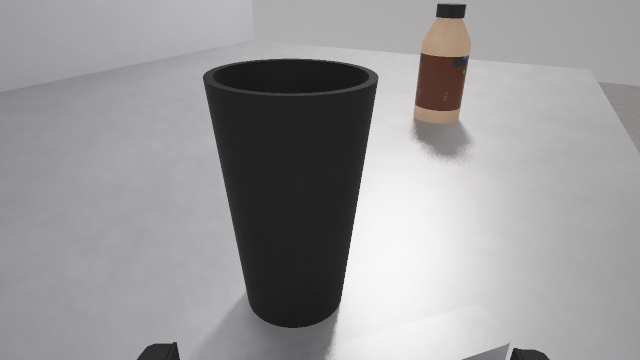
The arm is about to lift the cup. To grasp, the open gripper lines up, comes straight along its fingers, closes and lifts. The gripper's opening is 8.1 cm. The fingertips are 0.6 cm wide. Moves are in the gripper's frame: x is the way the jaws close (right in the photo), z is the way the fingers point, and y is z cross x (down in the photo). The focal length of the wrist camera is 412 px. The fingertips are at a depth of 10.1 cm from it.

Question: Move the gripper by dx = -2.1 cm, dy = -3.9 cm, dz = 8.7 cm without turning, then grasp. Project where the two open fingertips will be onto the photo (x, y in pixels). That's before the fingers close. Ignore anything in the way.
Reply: (181, 99) and (388, 102)

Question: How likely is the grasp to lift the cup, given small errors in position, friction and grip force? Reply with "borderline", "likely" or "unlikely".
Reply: likely
